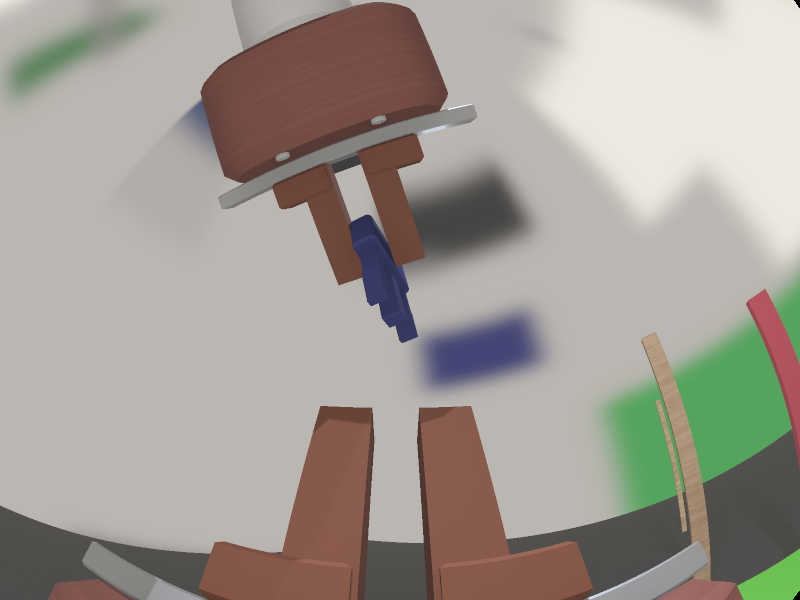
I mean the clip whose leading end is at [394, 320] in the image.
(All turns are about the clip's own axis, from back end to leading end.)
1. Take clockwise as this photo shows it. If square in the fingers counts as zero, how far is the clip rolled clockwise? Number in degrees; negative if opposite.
-8
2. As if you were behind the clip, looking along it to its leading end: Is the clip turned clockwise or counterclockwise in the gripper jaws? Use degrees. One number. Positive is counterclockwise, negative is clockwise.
-8
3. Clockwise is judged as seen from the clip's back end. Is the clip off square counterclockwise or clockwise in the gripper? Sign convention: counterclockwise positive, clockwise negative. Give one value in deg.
-8
